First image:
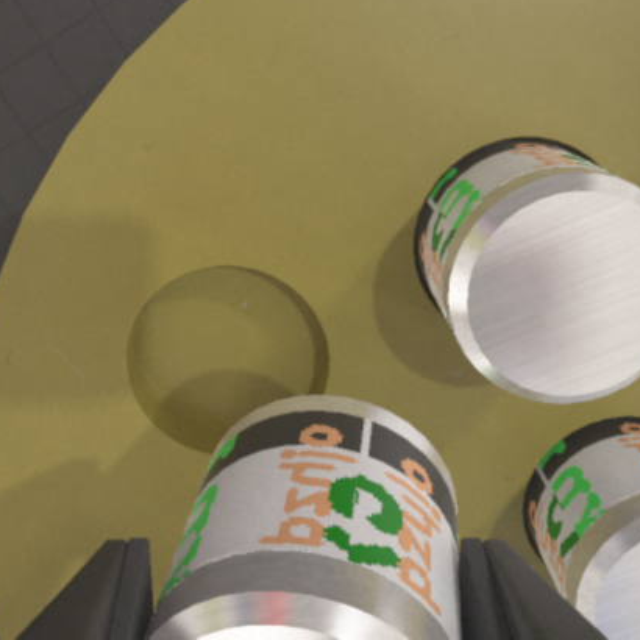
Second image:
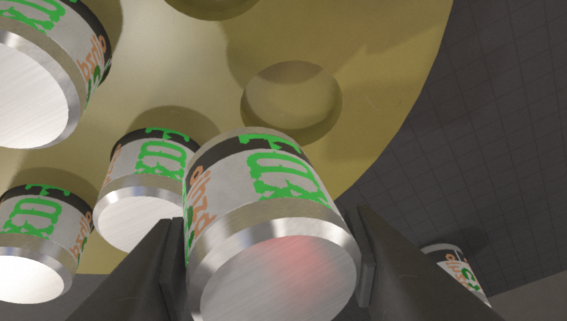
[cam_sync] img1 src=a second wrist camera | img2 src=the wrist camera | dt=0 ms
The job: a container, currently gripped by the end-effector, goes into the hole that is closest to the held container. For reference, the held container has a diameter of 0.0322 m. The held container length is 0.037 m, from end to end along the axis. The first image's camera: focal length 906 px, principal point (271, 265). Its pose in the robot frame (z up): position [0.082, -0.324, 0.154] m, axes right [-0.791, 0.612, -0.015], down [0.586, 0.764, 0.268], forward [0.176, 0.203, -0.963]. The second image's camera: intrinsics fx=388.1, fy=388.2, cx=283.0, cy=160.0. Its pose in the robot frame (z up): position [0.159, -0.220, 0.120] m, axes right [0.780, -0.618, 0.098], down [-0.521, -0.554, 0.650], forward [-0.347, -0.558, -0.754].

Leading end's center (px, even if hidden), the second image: (247, 180)
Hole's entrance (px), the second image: (291, 108)
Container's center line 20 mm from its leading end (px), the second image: (262, 232)
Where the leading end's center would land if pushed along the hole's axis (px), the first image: (319, 382)
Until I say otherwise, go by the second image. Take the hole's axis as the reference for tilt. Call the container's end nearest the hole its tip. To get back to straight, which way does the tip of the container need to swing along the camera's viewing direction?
Toward the camera
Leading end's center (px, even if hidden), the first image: (330, 492)
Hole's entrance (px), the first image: (227, 363)
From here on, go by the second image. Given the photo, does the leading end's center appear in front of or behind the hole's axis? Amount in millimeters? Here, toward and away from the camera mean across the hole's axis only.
4.4 mm in front
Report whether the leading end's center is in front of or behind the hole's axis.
In front
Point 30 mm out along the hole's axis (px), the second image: (304, 168)
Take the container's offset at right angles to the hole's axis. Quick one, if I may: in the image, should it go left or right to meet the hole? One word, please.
right
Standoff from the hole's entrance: 36.6 mm
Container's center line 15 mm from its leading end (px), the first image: (316, 574)
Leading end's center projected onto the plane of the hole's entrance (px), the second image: (244, 102)
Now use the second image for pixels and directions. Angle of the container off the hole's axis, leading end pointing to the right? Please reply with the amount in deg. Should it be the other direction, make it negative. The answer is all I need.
-9.0
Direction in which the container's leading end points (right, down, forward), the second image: [-0.24, -0.51, 0.82]
